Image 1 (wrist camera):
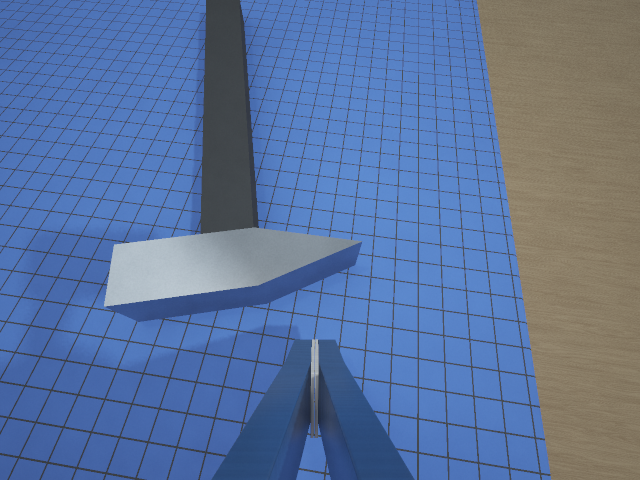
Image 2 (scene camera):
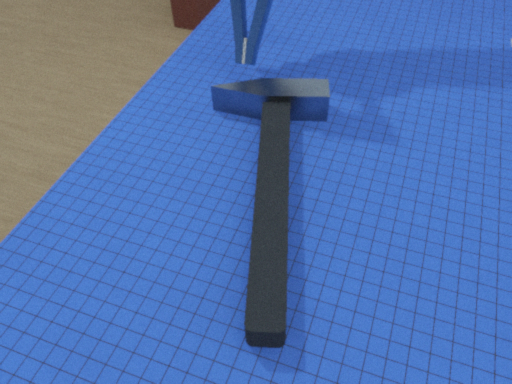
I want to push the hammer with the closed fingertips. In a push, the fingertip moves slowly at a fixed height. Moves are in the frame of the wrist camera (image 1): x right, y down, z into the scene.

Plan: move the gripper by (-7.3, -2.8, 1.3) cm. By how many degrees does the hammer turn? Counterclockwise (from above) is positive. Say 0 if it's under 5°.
-13
